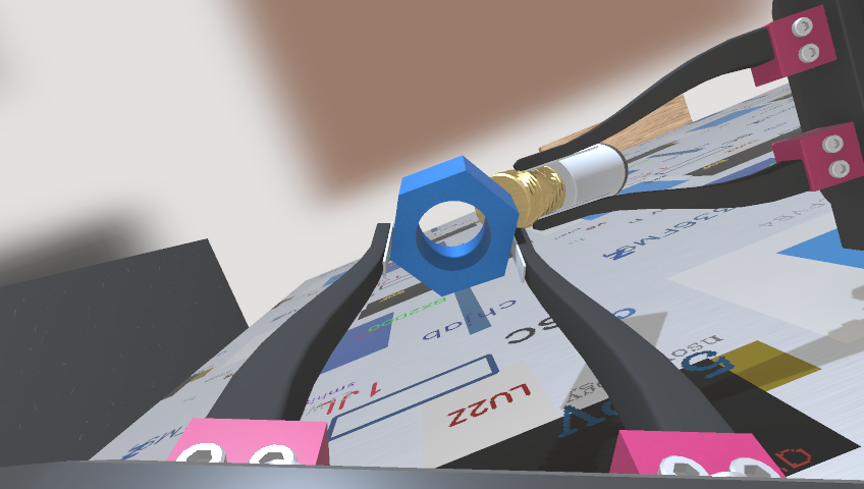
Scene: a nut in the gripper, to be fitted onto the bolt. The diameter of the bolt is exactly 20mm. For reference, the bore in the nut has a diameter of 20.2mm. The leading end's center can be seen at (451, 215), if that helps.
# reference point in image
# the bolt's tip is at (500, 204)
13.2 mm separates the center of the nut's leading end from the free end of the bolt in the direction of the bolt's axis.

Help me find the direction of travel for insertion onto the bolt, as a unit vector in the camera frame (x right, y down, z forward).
[0.55, -0.21, 0.81]

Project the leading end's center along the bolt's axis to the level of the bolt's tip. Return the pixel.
(472, 208)

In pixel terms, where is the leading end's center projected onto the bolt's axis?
(480, 211)

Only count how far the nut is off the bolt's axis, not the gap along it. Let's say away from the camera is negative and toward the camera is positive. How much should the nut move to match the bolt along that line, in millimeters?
+9.9 mm

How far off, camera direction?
9.9 mm too far from the camera.

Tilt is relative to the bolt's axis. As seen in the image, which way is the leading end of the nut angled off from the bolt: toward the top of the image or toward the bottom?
top

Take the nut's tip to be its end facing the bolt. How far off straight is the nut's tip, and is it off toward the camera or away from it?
29°, away from the camera

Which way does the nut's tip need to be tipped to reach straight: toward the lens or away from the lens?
Toward the lens, by 29°.
